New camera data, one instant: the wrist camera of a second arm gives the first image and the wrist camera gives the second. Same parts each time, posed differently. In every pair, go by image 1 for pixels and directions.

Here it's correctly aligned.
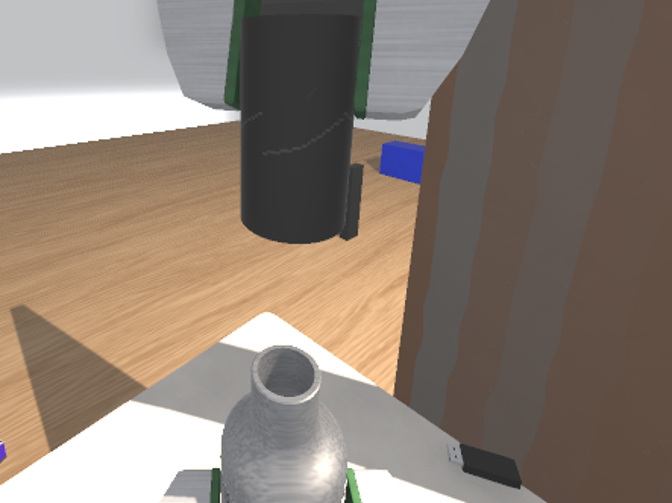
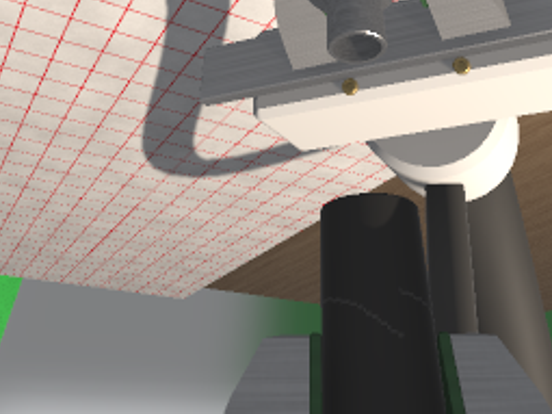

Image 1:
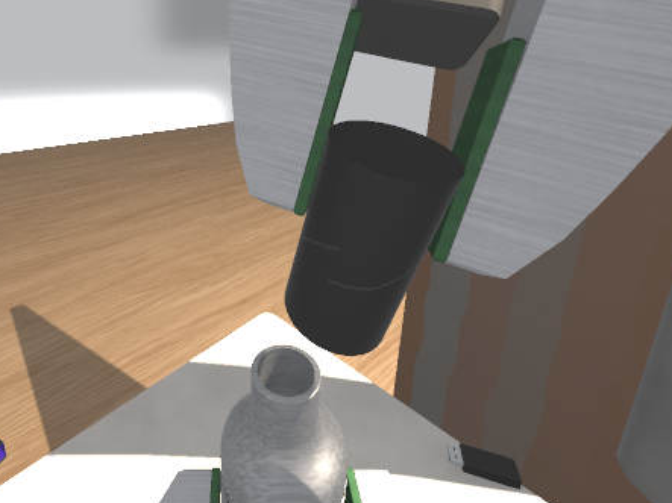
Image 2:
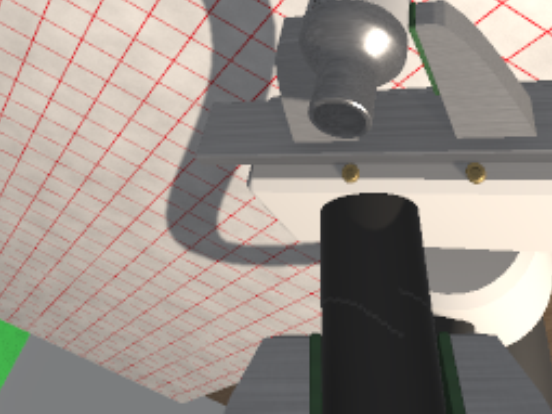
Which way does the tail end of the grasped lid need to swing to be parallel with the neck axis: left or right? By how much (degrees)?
left, 10 deg
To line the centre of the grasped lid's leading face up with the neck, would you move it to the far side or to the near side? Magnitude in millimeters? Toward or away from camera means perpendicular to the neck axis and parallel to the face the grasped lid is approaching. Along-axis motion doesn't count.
far side, 1 mm
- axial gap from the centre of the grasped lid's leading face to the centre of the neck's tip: 15 mm

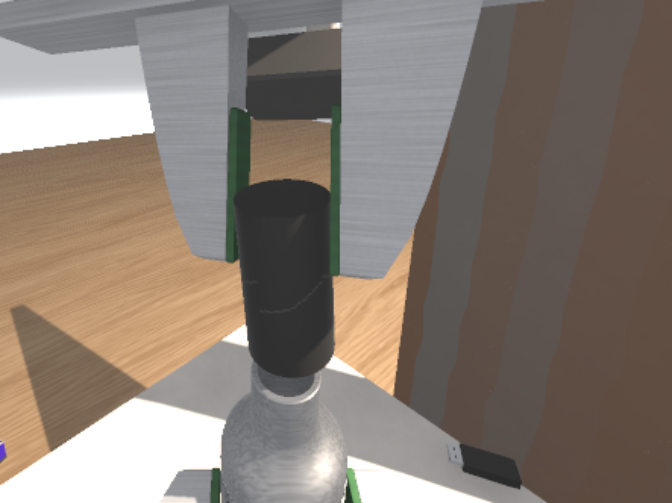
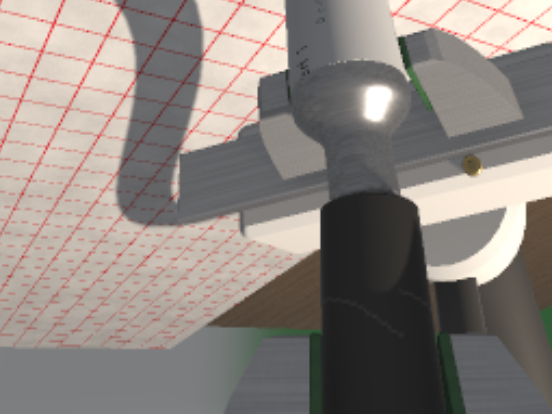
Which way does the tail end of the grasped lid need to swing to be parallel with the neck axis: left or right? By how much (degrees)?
right, 5 deg
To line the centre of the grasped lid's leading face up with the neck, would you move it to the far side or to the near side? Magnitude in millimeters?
near side, 4 mm
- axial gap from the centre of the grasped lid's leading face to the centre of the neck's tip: 2 mm
